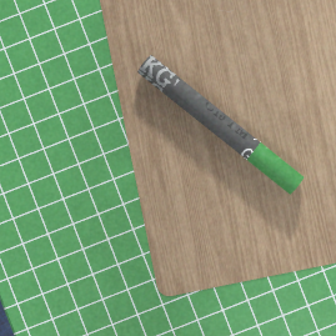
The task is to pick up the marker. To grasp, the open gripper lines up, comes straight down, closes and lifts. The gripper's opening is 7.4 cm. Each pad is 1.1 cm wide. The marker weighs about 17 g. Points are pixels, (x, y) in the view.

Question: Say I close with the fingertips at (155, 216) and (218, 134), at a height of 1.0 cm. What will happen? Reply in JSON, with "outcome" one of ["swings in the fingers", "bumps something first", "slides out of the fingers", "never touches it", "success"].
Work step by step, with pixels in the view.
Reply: Way in: a finger hits the marker at (227, 133).
Answer: {"outcome": "bumps something first"}
